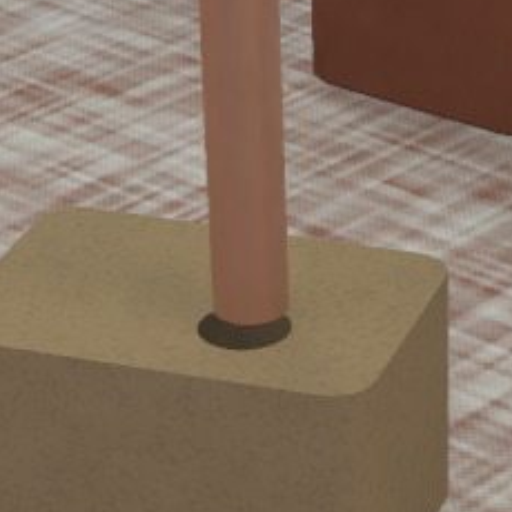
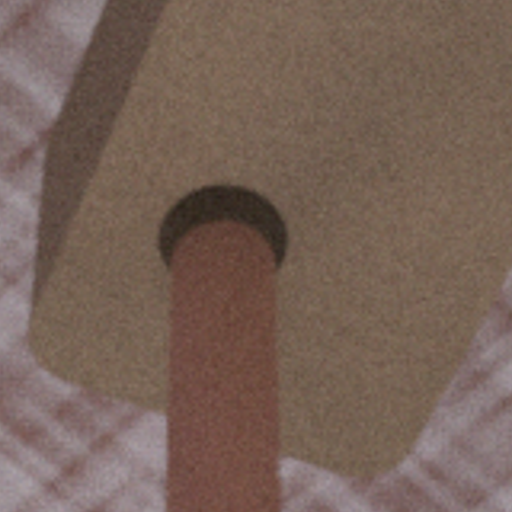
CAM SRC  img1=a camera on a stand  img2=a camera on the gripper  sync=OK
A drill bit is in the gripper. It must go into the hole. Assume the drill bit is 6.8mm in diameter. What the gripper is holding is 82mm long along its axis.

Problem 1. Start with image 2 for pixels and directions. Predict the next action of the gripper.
Shift the drill bit 0.6 mm to the near side. Then guide it straight in.
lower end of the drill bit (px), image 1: (251, 313)
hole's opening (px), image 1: (244, 327)
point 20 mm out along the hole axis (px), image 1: (236, 120)
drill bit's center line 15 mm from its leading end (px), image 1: (245, 159)
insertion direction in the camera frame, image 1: [0.02, 0.86, 0.51]
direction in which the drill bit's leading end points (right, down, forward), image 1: [0.02, 0.86, 0.51]
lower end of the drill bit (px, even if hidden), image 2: (223, 260)
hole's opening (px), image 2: (223, 241)
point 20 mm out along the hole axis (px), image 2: (223, 417)
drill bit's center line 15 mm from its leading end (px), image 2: (223, 391)
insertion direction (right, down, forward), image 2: [0.00, -0.66, 0.76]
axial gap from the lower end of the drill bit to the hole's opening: 1.4 mm
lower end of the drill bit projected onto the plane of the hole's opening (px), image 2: (223, 249)
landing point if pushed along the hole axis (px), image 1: (251, 327)
